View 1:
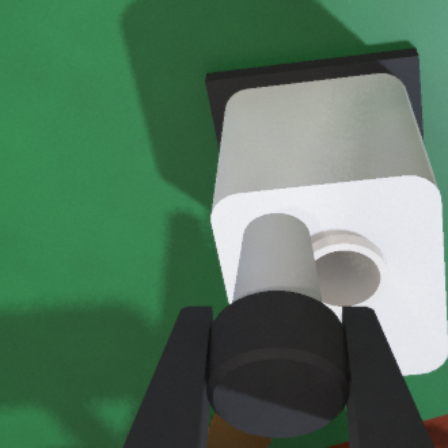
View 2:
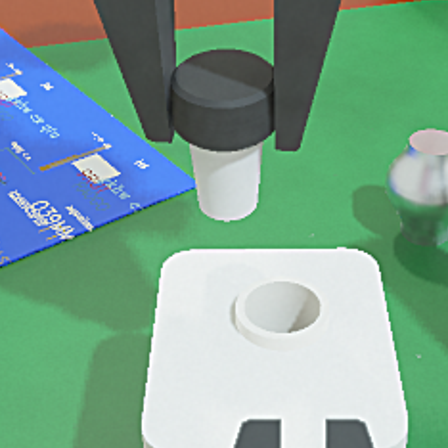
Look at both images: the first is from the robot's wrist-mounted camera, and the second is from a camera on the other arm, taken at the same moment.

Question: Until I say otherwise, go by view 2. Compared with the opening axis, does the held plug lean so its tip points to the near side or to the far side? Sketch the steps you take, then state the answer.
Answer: If it were straight, the held plug would be seen about 55° from end-on
It's seen about 50° from end-on
Its rear end leans 55 - 50 = 5° to the near side, so its tip points to the far side
Answer: far side

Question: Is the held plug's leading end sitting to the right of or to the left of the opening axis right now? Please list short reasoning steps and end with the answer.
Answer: Tip at (228, 201), opening at (282, 306)
Gap along the axis ≈ 10.3 mm
Pushed straight in, it lands at (228, 241)
Its miss has a component of 53.2 px left
Scale that way ≈ 4.92 px/mm
Offset = 53.2 / 4.92 = 10.8 mm
Answer: left

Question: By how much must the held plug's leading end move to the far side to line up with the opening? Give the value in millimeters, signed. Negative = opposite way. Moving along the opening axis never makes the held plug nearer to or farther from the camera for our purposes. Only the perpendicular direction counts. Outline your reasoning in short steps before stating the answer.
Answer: View 2: tip at (228, 201), opening at (282, 306)
View 1: tip at (276, 237), opening at (343, 279)
Let g be the gap along the axis, d the offset away from view 2's camera, and s the offset to the right in view 2
s ≈ -10.8 mm
In view 2 it looks 21.1 mm out along the axis: 0.76 g + 0.65 d + 0.03 s = 21.1
In view 1 it looks -8.0 mm out along the axis: 0.69 g - 0.73 d - 0.01 s = -8.0
Solving: g = 10.3 mm, d = 20.9 mm
Answer: -20.9
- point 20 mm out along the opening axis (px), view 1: (352, 359)
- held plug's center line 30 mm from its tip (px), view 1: (277, 391)
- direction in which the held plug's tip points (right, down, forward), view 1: [0.02, -0.52, 0.85]
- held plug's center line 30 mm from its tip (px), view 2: (224, 79)
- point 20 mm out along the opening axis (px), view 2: (283, 222)
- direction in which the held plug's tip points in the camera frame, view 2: [-0.01, 0.83, 0.56]
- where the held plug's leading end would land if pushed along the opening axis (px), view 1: (276, 202)
